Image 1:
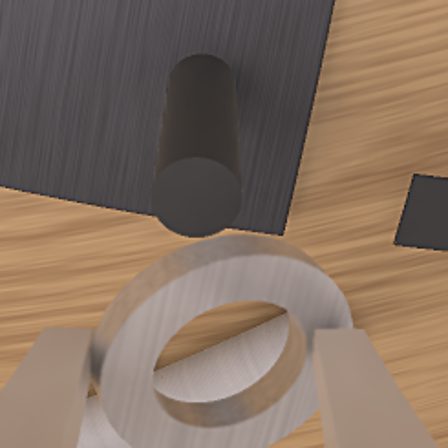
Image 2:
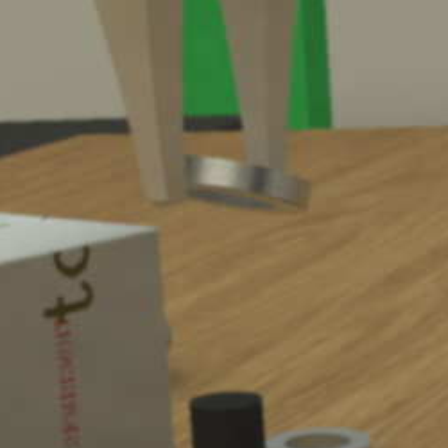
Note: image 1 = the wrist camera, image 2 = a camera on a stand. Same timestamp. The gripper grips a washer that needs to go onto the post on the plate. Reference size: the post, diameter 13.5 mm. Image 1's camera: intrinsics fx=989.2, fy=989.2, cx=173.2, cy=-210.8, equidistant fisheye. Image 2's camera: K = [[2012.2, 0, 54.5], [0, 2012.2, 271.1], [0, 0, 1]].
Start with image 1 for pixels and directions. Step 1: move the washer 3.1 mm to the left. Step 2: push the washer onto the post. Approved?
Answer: Not yet. Tilt the washer's back end 20 degrees to the left, pivoting on its leading end. Then make that move, and push it straight on.
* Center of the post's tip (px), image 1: (196, 198)
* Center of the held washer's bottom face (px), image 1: (216, 342)
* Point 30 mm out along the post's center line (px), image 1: (190, 302)
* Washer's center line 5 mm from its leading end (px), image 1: (231, 366)
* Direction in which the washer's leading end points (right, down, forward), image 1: [-0.30, -0.07, 0.95]
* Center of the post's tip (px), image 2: (225, 400)
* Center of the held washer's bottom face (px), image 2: (227, 198)
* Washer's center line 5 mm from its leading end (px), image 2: (232, 171)
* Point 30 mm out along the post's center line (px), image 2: (214, 239)
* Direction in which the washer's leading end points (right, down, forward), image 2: [-0.18, 0.98, -0.06]
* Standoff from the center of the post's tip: 36.9 mm
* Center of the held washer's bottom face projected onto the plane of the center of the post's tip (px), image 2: (241, 397)
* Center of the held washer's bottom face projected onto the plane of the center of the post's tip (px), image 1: (216, 206)
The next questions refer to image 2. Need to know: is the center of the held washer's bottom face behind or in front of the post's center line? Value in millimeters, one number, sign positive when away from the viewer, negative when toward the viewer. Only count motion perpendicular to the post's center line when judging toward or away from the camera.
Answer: 1.6
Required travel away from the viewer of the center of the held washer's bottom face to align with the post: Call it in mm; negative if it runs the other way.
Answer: -1.6
